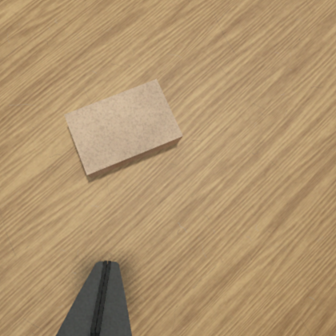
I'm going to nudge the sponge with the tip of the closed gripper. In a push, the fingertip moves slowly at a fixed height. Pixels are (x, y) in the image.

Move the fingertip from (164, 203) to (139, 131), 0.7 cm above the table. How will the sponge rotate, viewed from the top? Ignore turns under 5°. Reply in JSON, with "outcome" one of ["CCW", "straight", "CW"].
{"outcome": "CCW"}
